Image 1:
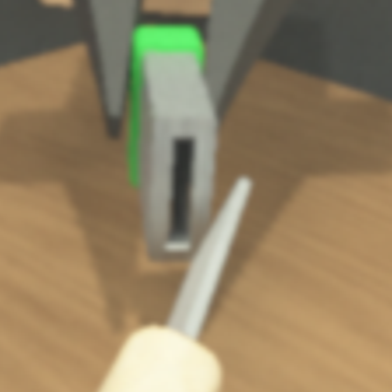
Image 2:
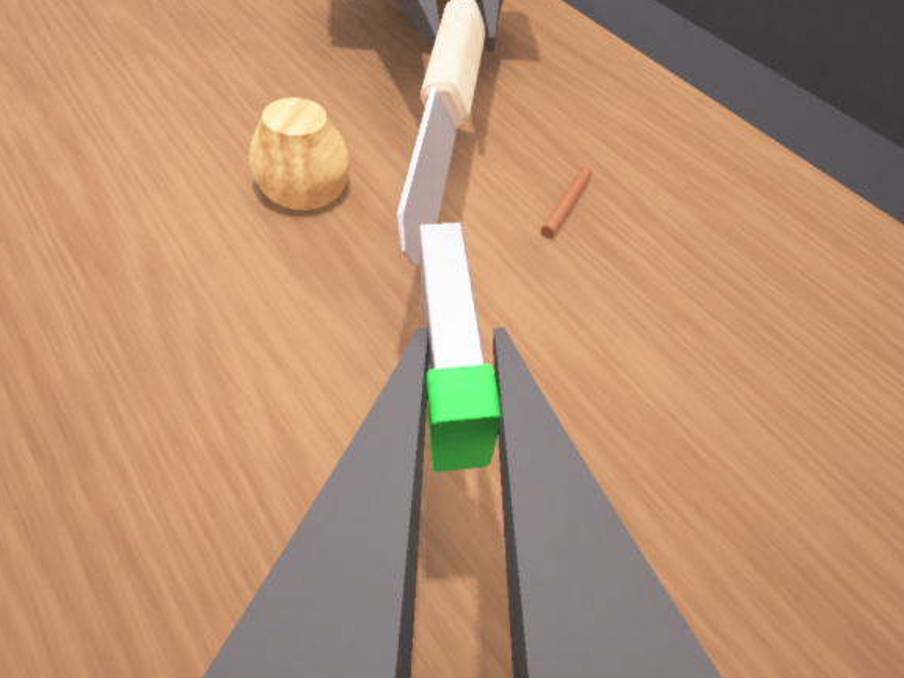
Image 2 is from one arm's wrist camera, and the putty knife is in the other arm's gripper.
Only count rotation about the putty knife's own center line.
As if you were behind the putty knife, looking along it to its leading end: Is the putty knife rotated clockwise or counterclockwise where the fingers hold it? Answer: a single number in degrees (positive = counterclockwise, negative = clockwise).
-24.3

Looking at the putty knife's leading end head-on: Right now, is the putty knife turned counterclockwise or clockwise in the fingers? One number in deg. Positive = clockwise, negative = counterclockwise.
-24.3

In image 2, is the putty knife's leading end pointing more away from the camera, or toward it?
Toward

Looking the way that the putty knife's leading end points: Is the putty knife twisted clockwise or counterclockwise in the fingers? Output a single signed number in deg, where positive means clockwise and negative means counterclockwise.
24.3

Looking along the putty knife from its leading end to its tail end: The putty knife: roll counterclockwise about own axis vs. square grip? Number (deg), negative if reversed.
24.3
